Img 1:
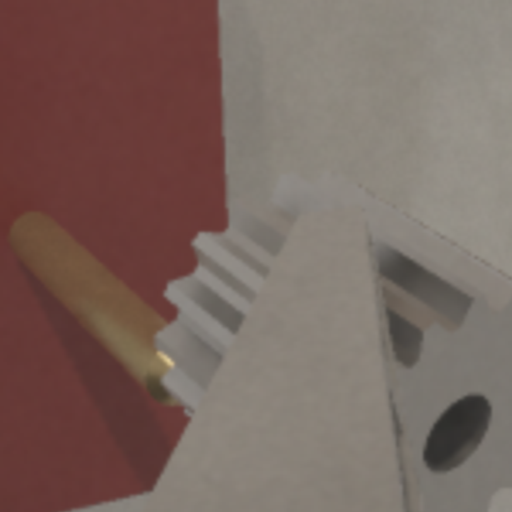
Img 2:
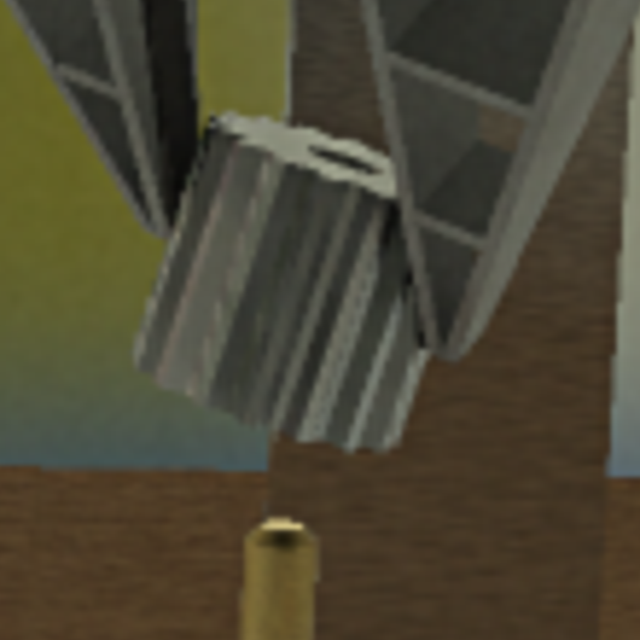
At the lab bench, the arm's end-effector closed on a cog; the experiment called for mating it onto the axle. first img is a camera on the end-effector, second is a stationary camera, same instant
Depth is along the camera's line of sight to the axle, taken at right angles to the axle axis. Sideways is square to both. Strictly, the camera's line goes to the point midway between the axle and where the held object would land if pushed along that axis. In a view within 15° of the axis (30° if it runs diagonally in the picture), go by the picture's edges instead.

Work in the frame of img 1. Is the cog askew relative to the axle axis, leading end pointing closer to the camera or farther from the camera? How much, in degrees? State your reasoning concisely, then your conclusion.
If it were straight, the cog would be seen about 33° from end-on
It's seen about 49° from end-on
Its tail end leans 49 - 33 = 16° farther from the camera, so its leading end points closer to the camera
Answer: 16° closer
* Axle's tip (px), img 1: [182, 380]
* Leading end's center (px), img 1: [276, 301]
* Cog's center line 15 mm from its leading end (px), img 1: [388, 383]
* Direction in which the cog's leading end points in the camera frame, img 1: [-0.65, -0.29, 0.70]
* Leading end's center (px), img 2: [264, 399]
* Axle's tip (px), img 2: [282, 525]
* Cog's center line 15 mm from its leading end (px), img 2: [316, 245]
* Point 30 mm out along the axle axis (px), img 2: [297, 191]
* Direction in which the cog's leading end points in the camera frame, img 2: [-0.33, 0.93, 0.14]
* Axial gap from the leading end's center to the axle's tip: 9.2 mm
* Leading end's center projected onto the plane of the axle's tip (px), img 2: [260, 498]
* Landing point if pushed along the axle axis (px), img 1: [232, 270]
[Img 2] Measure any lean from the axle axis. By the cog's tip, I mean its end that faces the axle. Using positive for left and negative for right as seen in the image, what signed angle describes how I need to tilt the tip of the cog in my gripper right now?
-16°
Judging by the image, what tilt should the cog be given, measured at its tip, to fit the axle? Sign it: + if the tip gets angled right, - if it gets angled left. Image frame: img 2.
16°
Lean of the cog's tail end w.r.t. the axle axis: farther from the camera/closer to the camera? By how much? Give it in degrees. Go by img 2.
2° closer
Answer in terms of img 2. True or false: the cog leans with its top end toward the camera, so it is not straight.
True
